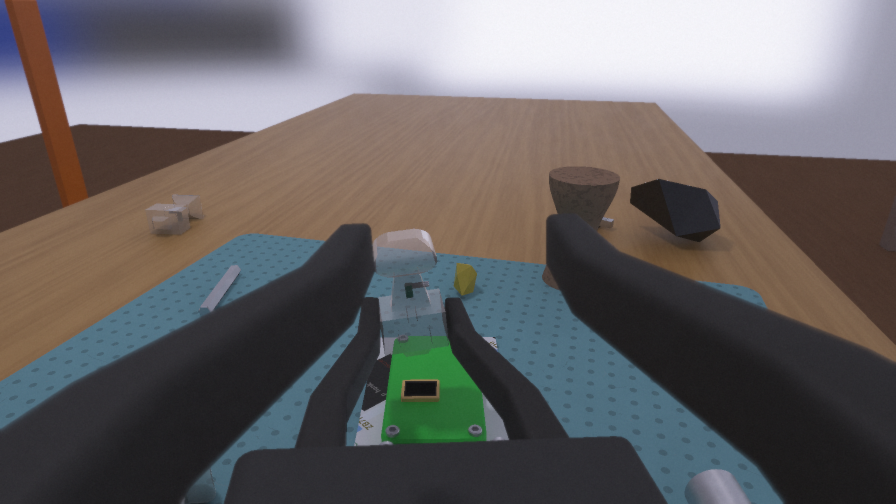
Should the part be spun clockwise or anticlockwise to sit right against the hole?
clockwise
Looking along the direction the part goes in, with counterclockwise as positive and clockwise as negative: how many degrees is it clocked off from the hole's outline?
7°
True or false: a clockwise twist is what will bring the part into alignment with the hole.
True
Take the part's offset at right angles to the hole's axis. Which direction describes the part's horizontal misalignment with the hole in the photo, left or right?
Left
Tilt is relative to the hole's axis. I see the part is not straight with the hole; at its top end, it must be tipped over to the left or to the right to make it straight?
It must be tipped to the right.
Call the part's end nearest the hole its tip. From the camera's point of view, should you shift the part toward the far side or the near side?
The far side
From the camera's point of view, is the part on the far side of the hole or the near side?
The near side
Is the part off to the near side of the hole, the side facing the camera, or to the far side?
near
